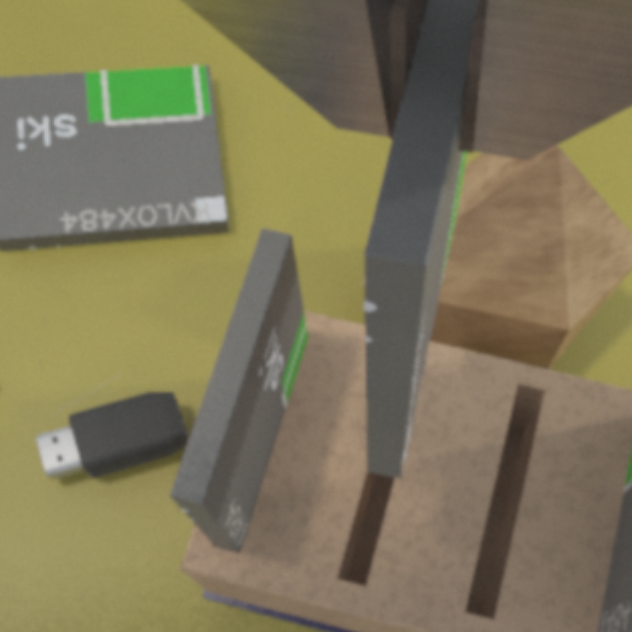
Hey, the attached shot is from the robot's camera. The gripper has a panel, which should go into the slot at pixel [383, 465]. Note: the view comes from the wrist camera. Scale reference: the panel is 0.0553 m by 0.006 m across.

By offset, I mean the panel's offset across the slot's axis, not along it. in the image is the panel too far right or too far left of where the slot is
too far right
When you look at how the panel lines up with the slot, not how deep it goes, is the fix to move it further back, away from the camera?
No
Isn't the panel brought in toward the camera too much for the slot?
No
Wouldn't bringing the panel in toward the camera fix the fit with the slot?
Yes
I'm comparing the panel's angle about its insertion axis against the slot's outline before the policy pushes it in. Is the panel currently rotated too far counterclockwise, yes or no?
Yes.
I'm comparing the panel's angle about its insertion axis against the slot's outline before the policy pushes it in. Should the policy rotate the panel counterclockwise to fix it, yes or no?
No.
